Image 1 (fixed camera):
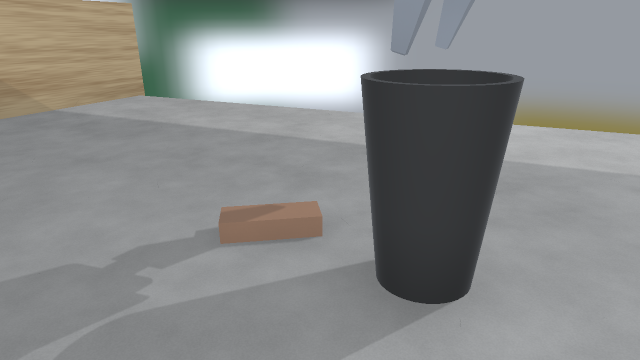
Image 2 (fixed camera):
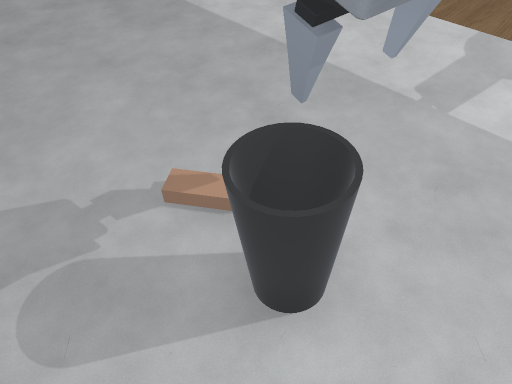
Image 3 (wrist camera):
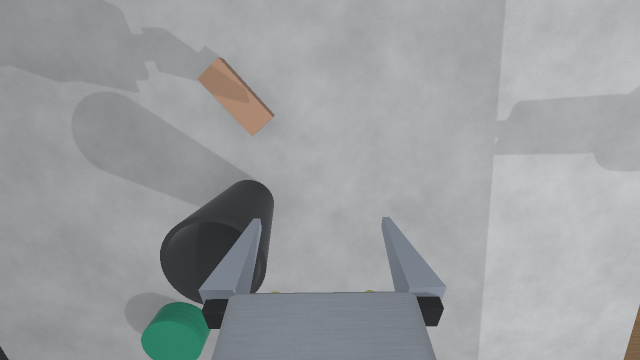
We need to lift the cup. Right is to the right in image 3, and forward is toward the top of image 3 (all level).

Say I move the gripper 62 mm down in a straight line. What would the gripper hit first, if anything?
The cup
